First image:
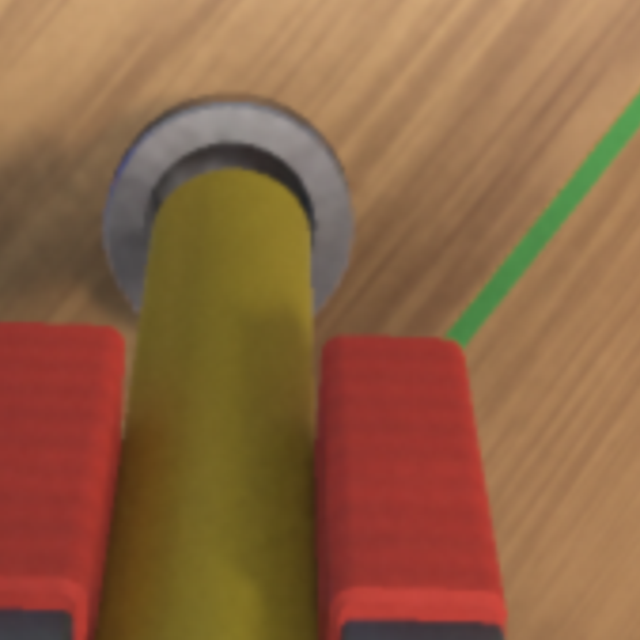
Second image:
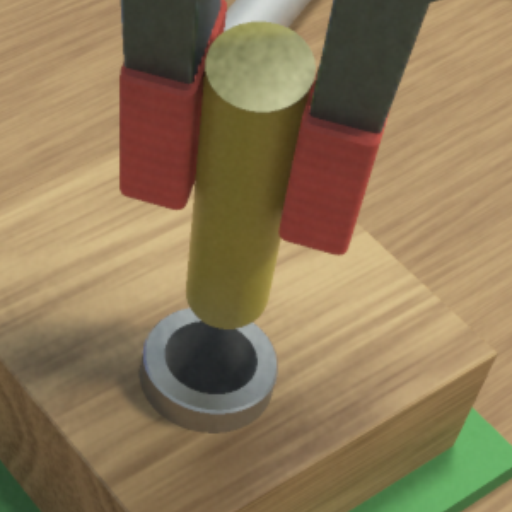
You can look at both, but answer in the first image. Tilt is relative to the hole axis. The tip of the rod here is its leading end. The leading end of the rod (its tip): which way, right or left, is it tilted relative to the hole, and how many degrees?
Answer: Right, 1.6°
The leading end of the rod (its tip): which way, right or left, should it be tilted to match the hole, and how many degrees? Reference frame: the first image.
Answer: Left, 1.6°
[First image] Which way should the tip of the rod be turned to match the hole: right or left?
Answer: Left
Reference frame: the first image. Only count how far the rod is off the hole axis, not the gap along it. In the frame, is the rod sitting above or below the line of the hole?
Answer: Above
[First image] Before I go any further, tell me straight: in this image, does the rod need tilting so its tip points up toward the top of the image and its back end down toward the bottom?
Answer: No
